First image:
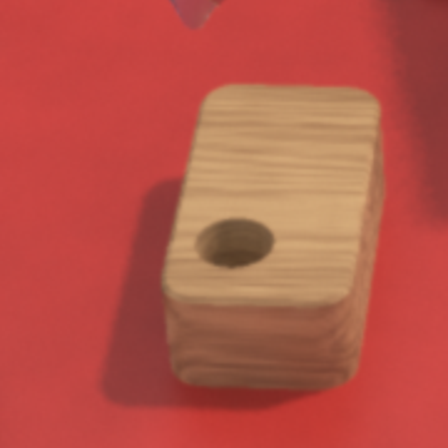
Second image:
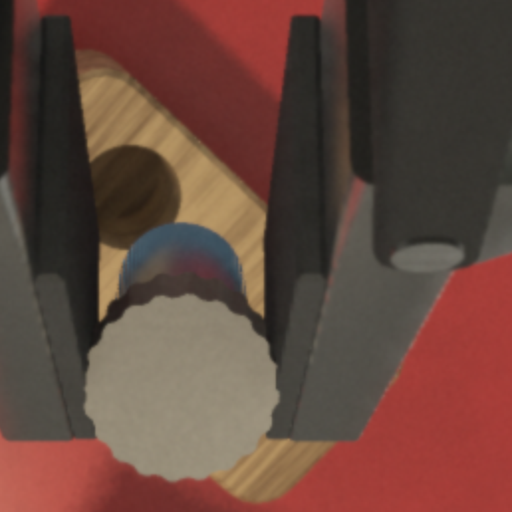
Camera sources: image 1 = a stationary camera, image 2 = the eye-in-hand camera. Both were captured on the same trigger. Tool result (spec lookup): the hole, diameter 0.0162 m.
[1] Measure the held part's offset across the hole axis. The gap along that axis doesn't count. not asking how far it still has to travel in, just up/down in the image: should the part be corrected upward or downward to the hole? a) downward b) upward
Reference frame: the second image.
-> a
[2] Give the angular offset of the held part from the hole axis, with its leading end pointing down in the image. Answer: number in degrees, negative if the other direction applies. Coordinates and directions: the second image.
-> 1
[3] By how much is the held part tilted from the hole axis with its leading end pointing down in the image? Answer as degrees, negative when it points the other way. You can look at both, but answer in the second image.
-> 1
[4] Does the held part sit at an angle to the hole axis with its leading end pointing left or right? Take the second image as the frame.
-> Right
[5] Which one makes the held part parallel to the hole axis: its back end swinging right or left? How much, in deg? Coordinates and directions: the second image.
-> 10 deg right
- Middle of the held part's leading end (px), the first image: x=193, y=23
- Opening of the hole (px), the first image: x=234, y=242
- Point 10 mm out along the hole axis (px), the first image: x=230, y=203
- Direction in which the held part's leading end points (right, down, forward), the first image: [-0.09, 0.60, 0.79]
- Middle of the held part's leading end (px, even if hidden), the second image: x=181, y=257
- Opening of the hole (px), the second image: x=128, y=198
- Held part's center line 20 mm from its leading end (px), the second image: x=181, y=303
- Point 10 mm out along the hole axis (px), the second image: x=138, y=212
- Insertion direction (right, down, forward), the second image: [-0.18, -0.37, 0.91]
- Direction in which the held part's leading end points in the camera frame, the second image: [0.00, -0.36, 0.93]
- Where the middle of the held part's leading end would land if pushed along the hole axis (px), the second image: x=114, y=162
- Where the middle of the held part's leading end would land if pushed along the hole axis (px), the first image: x=218, y=259
